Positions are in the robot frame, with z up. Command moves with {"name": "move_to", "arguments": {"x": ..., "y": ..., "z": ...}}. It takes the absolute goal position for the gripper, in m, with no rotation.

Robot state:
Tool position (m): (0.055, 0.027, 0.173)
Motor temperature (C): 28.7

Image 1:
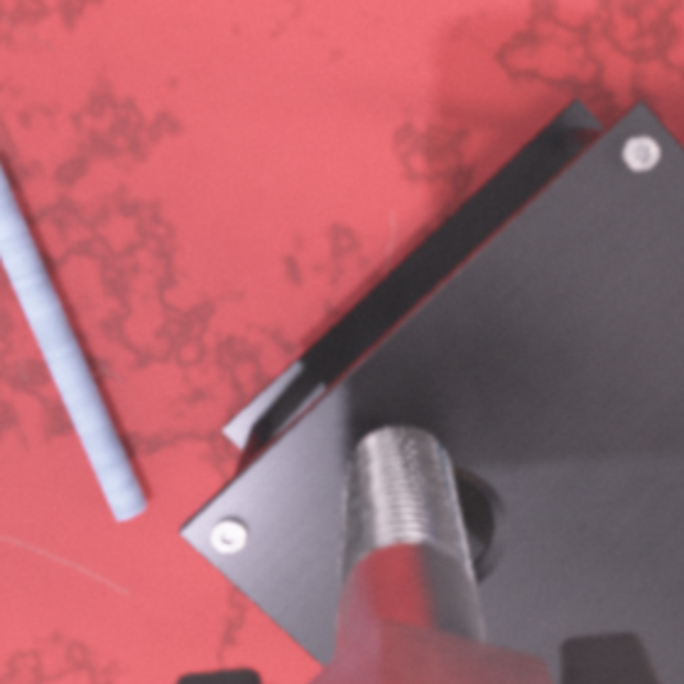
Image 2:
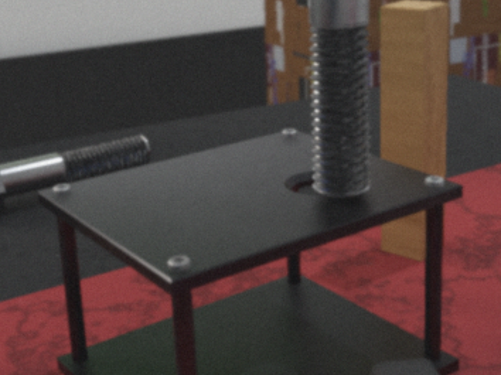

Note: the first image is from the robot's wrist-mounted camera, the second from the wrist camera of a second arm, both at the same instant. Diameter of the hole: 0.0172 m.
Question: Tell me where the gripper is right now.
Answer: (0.055, 0.027, 0.173)
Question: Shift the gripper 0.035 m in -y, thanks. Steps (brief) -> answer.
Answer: Now at (0.055, 0.027, 0.173)
Move by (0.000, -0.035, 0.000)
x: 0.055 + 0.000 = 0.055
y: 0.027 - 0.035 = -0.008
z: 0.173 + 0.000 = 0.173
So: {"name": "move_to", "arguments": {"x": 0.055, "y": -0.008, "z": 0.173}}
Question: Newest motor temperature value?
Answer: 28.7 C
